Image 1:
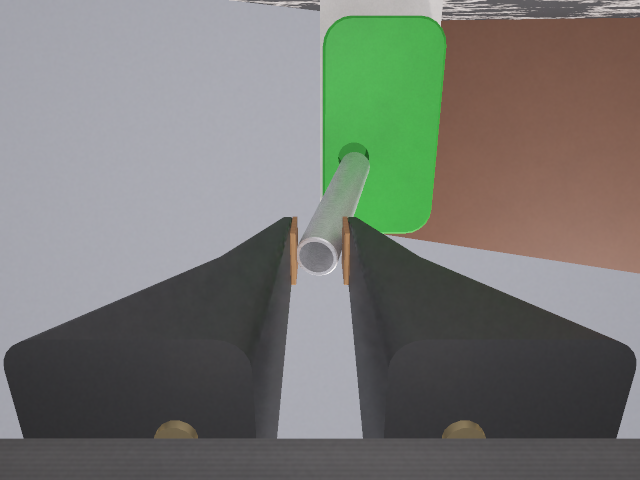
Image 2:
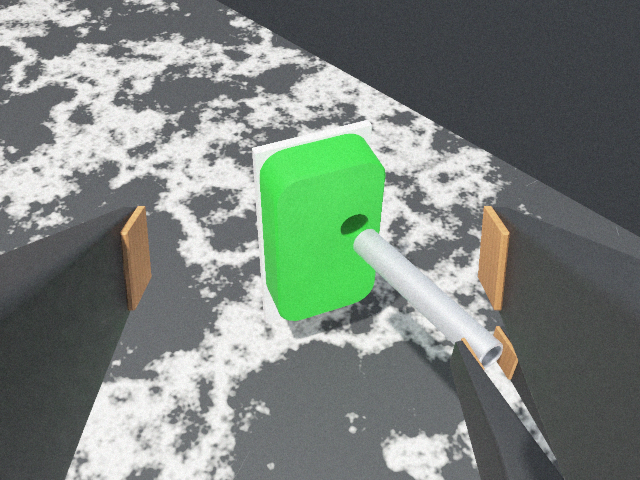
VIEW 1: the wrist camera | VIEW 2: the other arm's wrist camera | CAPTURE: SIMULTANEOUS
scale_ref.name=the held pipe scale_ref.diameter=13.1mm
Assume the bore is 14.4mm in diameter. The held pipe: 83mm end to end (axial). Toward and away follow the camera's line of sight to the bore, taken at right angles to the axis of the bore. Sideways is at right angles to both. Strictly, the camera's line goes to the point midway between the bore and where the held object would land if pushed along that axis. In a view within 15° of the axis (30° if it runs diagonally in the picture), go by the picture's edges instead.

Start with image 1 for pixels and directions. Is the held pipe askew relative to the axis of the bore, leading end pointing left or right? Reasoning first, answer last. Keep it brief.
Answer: Leading end at [355, 166]
50 mm back along its center line: [335, 212]
If it were straight, that would be at [364, 201]
The difference has a component of 28.7 px left
At about 2.83 px/mm, that's 28.7 / 2.83 = 10.1 mm
Its rear end leans asin(10.1 / 50) = 12° that way, so its leading end points right
So: right
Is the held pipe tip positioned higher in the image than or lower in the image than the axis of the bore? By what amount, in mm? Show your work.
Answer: Leading end at [355, 166], bore at [353, 157]
Gap along the axis ≈ 11.7 mm
Pushed straight in, it lands at [353, 160]
Its miss has a component of 2.4 px down in the image
Scale that way ≈ 2.12 px/mm
Offset = 2.4 / 2.12 = 1.1 mm
So: lower, 1.1 mm
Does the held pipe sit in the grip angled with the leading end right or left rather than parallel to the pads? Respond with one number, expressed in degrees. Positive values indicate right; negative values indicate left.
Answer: 12
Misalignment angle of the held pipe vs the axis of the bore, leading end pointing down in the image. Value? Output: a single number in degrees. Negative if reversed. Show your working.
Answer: Leading end at [355, 166]
50 mm back along its center line: [335, 212]
If it were straight, that would be at [364, 201]
The difference has a component of 12.6 px down in the image
At about 2.69 px/mm, that's 12.6 / 2.69 = 4.7 mm
Its rear end leans asin(4.7 / 50) = 5° that way, so its leading end points up in the image
So: -5
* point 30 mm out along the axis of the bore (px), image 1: [358, 174]
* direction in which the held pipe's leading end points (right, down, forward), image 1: [0.20, -0.46, 0.86]
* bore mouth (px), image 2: [354, 225]
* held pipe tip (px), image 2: [364, 240]
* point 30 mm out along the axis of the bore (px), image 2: [381, 270]
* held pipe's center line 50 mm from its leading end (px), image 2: [436, 306]
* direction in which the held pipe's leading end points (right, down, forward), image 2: [-0.55, -0.54, 0.64]
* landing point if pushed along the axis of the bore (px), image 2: [354, 224]
